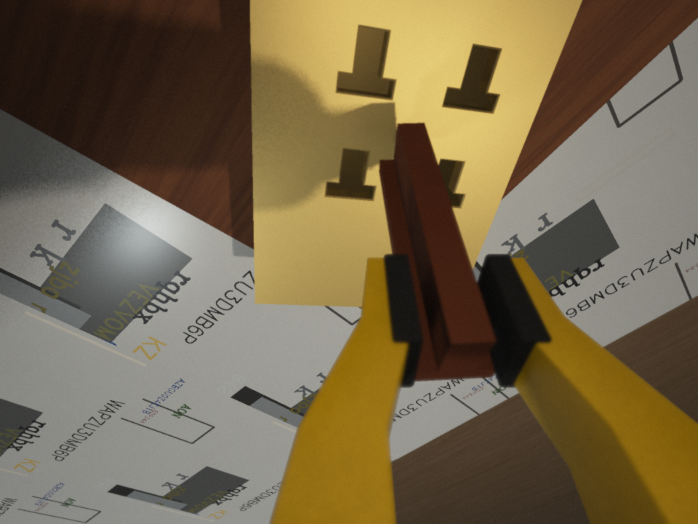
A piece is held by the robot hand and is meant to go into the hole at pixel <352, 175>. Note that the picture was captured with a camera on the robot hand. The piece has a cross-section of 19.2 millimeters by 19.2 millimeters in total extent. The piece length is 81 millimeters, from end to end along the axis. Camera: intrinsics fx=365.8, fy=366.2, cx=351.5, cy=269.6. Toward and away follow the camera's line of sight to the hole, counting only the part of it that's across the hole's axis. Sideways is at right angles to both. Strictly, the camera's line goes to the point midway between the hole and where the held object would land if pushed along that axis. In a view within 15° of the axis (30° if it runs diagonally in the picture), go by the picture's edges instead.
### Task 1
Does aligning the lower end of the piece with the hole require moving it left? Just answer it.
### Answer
yes
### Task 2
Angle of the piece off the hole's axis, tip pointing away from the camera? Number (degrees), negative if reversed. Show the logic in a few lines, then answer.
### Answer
Tip at [407, 148]
50 mm back along its center line: [434, 255]
If it were straight, that would be at [454, 213]
The difference has a component of 34.1 px away from the camera
At about 3.11 px/mm, that's 34.1 / 3.11 = 11.0 mm
Its rear end leans asin(11.0 / 50) = 13° that way, so its tip points toward the camera
So: -13
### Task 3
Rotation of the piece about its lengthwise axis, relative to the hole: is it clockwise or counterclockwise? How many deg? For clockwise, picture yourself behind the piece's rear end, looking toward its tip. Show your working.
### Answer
Across its tip, its midline runs from [380, 148] to [434, 147]
Matched to the hole, that would run from [381, 145] to [433, 151]
So it's rolled about 9° counterclockwise
So: counterclockwise, 9°
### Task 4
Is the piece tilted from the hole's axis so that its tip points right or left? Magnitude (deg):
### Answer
right, 10°
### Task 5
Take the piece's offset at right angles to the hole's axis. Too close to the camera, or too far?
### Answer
Too close.
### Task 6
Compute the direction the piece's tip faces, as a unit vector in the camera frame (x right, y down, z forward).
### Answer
[-0.06, -0.79, 0.61]
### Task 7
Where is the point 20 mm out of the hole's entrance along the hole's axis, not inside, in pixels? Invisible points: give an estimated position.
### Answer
[359, 196]
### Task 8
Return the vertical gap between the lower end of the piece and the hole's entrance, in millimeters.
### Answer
15.0 mm
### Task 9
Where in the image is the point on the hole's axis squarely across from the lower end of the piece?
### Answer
[357, 190]
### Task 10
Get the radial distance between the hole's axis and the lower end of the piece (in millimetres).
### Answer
23.4 mm
